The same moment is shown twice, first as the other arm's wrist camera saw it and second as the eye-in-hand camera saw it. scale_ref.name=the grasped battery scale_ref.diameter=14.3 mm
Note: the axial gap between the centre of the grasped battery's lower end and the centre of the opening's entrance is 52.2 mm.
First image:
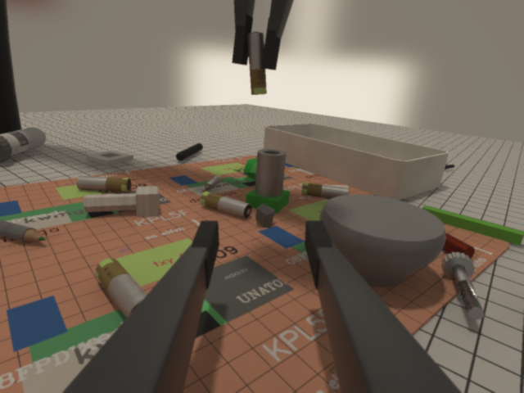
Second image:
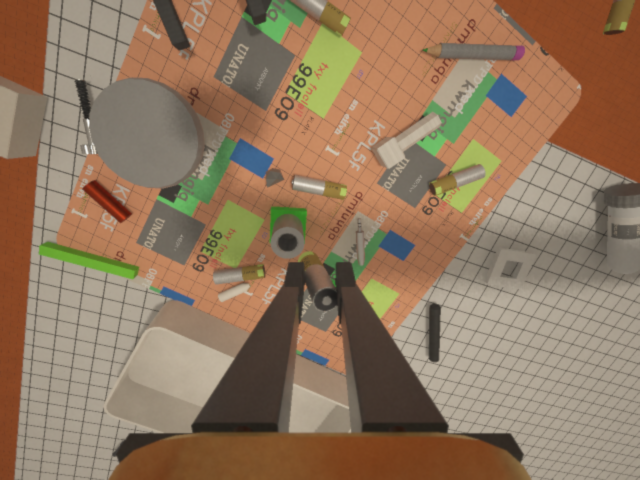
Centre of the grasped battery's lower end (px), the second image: [308, 261]
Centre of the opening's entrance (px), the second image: [287, 243]

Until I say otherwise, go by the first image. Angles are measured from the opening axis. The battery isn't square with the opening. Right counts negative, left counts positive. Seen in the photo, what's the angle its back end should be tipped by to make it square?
-7.2°
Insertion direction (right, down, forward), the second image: [-0.09, -0.34, 0.94]
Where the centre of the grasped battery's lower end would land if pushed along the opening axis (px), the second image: [305, 235]
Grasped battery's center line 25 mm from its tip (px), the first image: [257, 64]
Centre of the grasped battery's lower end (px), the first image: [259, 94]
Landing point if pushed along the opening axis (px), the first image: [255, 151]
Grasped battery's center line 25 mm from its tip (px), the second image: [316, 278]
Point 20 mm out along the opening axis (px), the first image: [273, 131]
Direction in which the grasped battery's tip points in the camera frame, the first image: [0.06, 0.95, 0.31]
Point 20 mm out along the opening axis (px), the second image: [287, 252]
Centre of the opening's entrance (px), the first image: [271, 152]
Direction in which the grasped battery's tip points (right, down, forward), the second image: [-0.22, -0.33, 0.92]

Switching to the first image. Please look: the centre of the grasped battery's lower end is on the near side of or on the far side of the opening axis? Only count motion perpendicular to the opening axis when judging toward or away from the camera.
Near side

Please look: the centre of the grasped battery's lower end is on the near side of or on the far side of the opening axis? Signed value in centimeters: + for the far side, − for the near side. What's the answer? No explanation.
-0.19
